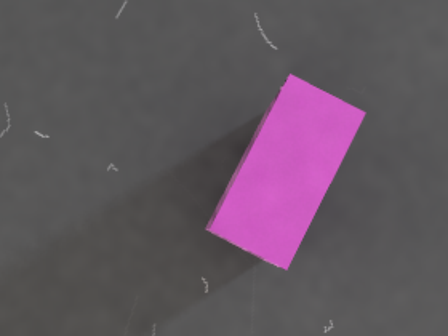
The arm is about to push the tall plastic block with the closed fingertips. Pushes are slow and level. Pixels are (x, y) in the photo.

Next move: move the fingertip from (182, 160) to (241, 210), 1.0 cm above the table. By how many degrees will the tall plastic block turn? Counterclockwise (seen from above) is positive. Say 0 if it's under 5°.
32
